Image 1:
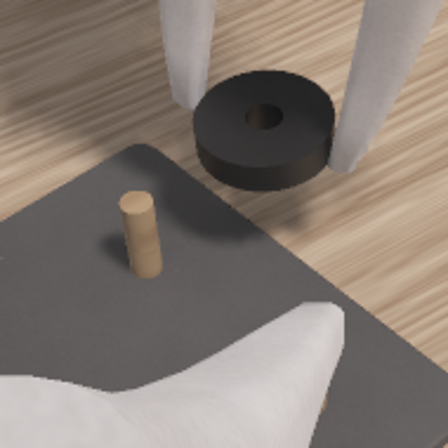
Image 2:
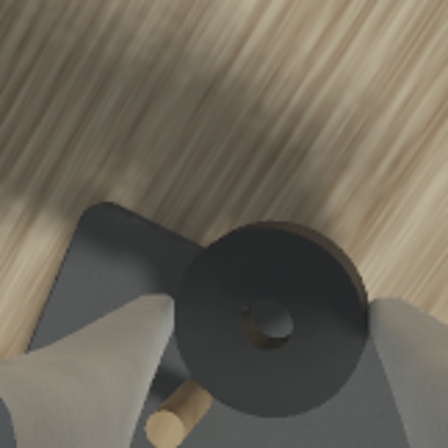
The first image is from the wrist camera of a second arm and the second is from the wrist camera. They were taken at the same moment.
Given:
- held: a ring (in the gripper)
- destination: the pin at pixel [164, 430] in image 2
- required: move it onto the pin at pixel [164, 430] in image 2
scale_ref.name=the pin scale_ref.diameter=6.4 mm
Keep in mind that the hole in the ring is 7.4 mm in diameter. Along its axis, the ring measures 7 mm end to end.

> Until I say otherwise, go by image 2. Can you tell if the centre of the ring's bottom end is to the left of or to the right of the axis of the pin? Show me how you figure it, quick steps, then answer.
Leading end at (276, 313), pin at (164, 430)
Gap along the axis ≈ 3.9 mm
Pushed straight on, it lands at (281, 307)
Its miss has a component of 116.5 px to the right
Scale that way ≈ 6.34 px/mm
Offset = 116.5 / 6.34 = 18.4 mm
Answer: right

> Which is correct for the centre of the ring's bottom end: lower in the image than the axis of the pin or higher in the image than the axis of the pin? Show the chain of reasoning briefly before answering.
Leading end at (276, 313), pin at (164, 430)
Gap along the axis ≈ 3.9 mm
Pushed straight on, it lands at (281, 307)
Its miss has a component of 129.7 px toward the top of the picture
Scale that way ≈ 6.28 px/mm
Offset = 129.7 / 6.28 = 20.7 mm
Answer: higher

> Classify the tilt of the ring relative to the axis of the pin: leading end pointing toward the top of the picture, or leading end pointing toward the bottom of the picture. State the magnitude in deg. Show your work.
Leading end at (276, 313)
10 mm back along its center line: (261, 330)
If it were straight, that would be at (263, 328)
The difference has a component of 2.4 px toward the bottom of the picture
At about 7.12 px/mm, that's 2.4 / 7.12 = 0.3 mm
Its back end leans asin(0.3 / 10) = 2° that way, so its leading end points toward the top of the picture
Answer: up, 2°

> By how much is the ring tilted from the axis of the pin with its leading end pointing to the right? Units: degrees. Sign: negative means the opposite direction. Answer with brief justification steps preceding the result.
Leading end at (276, 313)
10 mm back along its center line: (261, 330)
If it were straight, that would be at (263, 328)
The difference has a component of 1.7 px to the left
At about 7.19 px/mm, that's 1.7 / 7.19 = 0.2 mm
Its back end leans asin(0.2 / 10) = 1° that way, so its leading end points to the right
Answer: +1
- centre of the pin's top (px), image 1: (136, 202)
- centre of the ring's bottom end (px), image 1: (266, 143)
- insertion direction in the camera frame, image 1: [-0.03, 0.65, 0.76]
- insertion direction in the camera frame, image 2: [0.22, -0.19, 0.96]
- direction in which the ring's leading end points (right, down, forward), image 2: [0.24, -0.22, 0.94]
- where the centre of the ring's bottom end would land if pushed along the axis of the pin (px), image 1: (267, 157)
